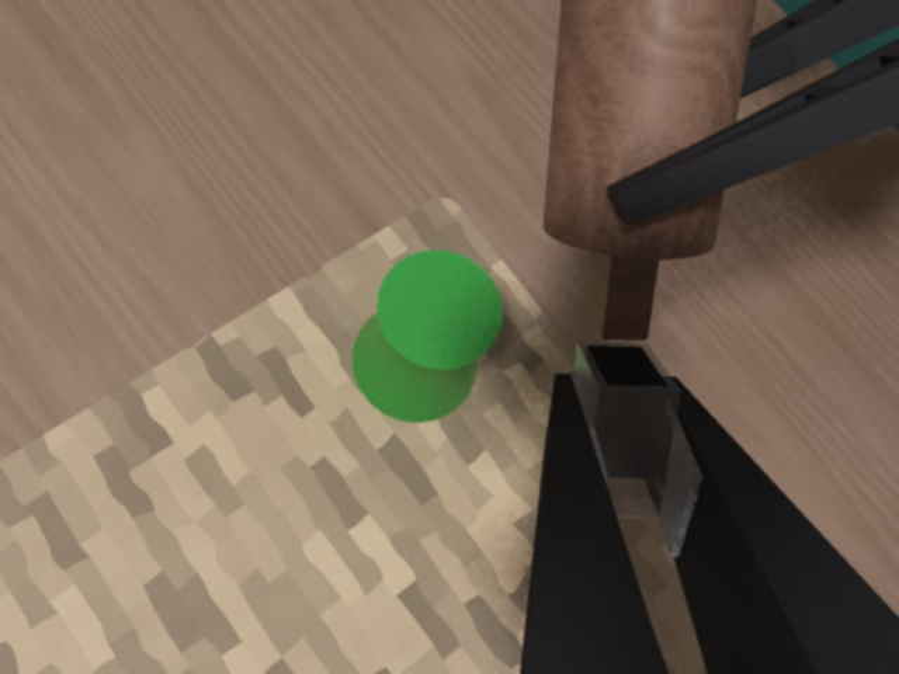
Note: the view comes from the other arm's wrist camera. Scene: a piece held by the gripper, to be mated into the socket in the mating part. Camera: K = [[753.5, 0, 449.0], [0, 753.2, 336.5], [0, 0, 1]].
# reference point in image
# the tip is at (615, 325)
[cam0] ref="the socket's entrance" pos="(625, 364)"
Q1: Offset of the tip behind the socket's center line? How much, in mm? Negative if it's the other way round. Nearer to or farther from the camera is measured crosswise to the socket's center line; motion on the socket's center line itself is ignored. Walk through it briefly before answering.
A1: Tip at (615, 325), socket at (625, 364)
Gap along the axis ≈ 3.1 mm
Pushed straight in, it lands at (612, 341)
Its miss has a component of 21.0 px away from the viewer
Scale that way ≈ 2.24 px/mm
Offset = 21.0 / 2.24 = 9.4 mm
Answer: 9.4

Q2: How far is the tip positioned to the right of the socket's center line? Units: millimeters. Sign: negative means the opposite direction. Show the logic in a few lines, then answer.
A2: Tip at (615, 325), socket at (625, 364)
Gap along the axis ≈ 3.1 mm
Pushed straight in, it lands at (612, 341)
Its miss has a component of 15.3 px to the left
Scale that way ≈ 6.11 px/mm
Offset = 15.3 / 6.11 = 2.5 mm
Answer: -2.5

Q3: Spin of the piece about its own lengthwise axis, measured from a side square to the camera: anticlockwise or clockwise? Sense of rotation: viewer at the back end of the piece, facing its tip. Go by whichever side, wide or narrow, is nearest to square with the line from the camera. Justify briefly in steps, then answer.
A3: Across its tip, its midline runs from (594, 325) to (635, 325)
Square to the camera, that would run from (593, 323) to (636, 328)
So it's rolled about 15° anticlockwise
Answer: Anticlockwise
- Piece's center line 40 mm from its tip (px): (645, 81)
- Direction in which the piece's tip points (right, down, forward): [-0.03, 0.92, 0.38]
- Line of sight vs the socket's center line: 67°
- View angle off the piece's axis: 70°
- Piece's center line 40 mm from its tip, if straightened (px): (646, 81)
